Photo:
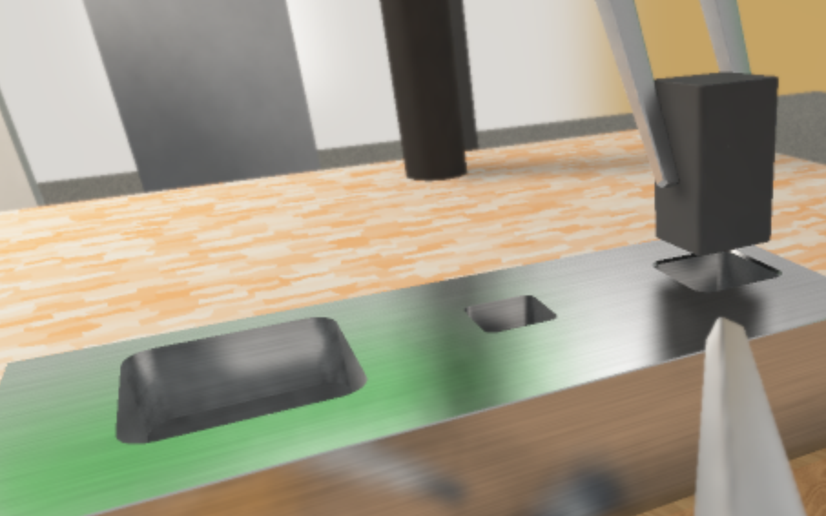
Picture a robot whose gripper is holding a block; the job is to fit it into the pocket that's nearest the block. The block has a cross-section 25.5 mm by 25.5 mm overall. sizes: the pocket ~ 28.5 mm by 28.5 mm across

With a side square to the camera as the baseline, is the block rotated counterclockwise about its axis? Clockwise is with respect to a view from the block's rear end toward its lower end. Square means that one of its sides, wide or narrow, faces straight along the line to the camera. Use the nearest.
Yes

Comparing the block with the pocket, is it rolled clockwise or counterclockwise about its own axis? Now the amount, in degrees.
0 degrees

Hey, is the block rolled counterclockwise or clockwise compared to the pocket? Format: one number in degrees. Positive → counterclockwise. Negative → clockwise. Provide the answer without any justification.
0

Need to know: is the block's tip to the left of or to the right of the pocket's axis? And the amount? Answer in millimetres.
1.5 mm left

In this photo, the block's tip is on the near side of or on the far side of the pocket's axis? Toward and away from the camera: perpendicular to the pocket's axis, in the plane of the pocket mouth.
Far side

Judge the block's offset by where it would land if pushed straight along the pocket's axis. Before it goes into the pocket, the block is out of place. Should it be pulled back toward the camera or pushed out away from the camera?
Pulled back

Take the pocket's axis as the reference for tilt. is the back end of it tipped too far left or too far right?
left

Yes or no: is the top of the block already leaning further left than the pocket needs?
yes

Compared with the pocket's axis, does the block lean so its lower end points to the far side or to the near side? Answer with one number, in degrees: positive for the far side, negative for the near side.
-1
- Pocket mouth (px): (715, 268)
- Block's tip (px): (712, 238)
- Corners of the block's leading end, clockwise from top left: (652, 236), (722, 222), (774, 240), (700, 257)
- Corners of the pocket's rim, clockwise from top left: (649, 263), (727, 247), (785, 274), (702, 293)

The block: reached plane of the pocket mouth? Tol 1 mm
No
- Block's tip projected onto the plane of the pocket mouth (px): (710, 265)
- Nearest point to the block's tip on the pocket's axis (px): (717, 241)
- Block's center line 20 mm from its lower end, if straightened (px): (715, 169)
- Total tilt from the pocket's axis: 2 degrees
